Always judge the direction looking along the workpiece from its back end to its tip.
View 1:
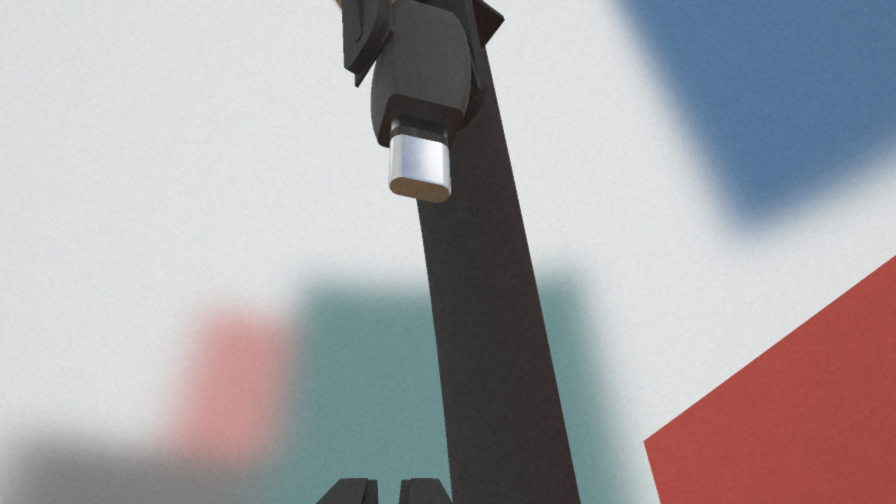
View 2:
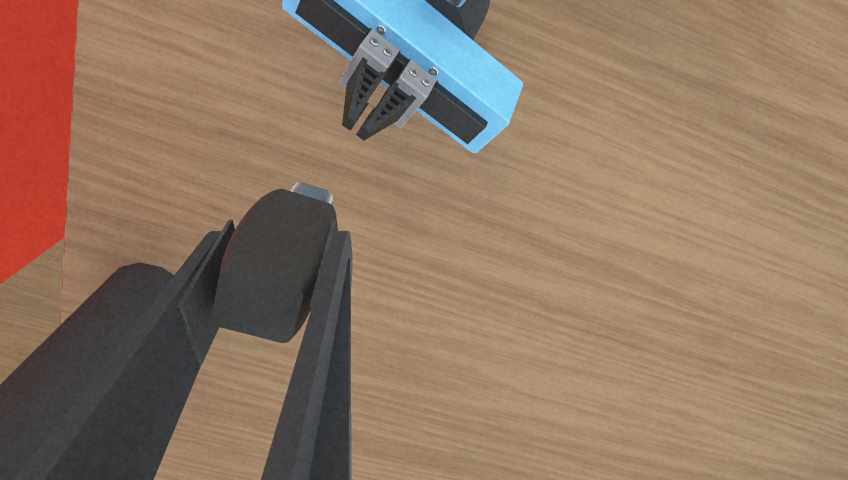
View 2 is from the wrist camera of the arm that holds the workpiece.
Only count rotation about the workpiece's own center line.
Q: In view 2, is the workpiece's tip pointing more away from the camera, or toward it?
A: away
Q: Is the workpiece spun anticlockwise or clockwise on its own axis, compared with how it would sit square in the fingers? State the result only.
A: clockwise
